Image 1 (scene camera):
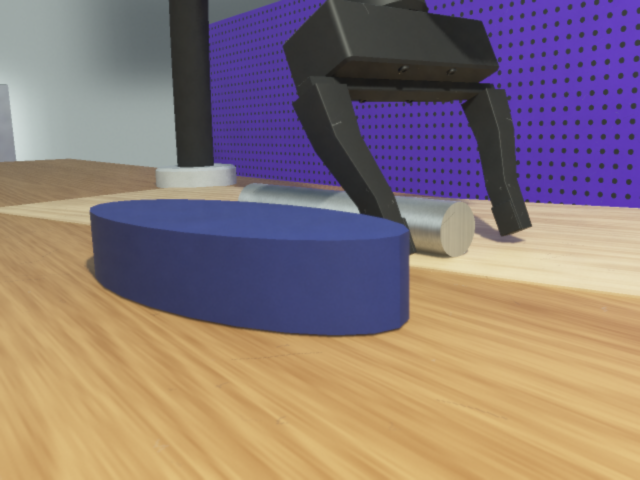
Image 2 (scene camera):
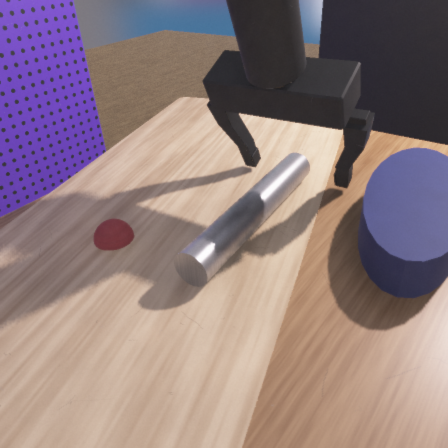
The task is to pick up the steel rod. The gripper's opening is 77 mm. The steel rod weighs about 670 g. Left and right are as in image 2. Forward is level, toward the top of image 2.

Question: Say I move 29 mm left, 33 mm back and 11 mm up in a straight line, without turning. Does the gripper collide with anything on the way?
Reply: No
